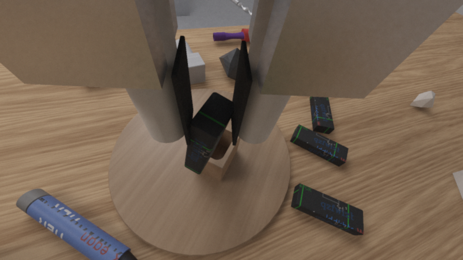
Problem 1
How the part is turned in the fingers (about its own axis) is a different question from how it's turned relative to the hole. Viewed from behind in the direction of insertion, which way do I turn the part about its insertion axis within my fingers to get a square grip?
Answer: Anticlockwise
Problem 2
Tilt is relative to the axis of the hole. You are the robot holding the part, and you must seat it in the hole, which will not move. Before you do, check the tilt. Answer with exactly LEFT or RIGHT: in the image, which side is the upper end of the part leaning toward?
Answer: RIGHT
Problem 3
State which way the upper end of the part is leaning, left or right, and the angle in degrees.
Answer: Right, 9 degrees
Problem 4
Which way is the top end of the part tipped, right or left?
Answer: It's tipped right.
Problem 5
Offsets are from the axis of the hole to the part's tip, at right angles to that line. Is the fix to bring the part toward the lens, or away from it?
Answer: Away from the lens, 15.8 mm.
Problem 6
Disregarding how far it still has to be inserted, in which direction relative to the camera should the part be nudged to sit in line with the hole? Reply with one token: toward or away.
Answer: away
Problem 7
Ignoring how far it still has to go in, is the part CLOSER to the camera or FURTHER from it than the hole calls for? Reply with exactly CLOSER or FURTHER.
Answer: CLOSER
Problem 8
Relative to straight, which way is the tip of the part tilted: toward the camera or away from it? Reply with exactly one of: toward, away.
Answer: away
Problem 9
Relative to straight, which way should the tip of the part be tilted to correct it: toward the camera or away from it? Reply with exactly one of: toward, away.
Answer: toward
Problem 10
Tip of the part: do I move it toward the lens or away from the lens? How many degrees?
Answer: Toward the lens, 6°
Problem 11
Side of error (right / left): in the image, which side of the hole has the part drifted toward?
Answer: Left
